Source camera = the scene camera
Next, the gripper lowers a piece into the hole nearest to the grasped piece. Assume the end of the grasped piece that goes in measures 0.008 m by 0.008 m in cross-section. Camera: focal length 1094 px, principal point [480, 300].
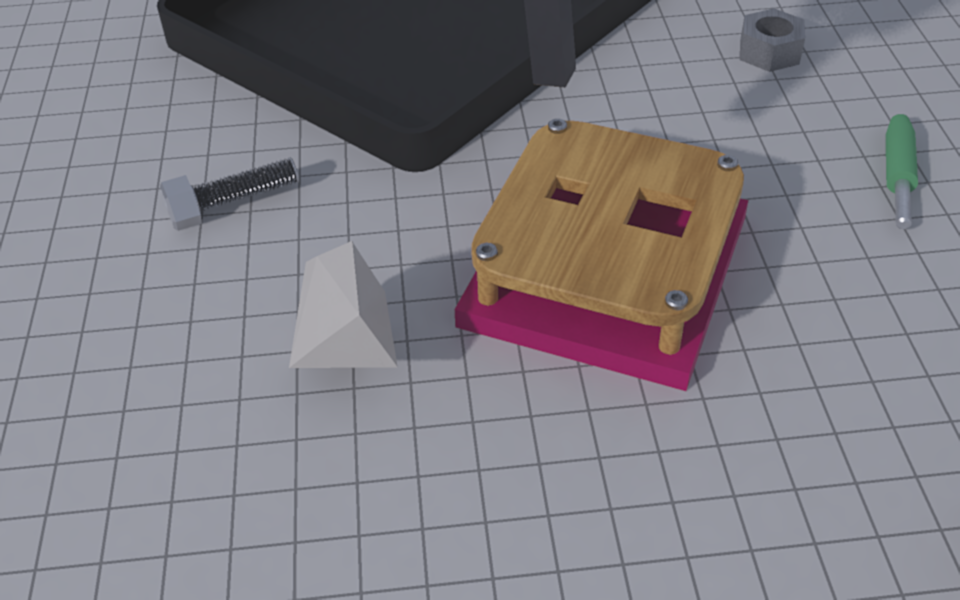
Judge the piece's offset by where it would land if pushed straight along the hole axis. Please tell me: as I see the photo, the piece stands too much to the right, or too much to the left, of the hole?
Too much to the left
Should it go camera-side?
Yes.
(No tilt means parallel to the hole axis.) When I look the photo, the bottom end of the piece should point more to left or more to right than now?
left
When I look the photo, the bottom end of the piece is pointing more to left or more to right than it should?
right
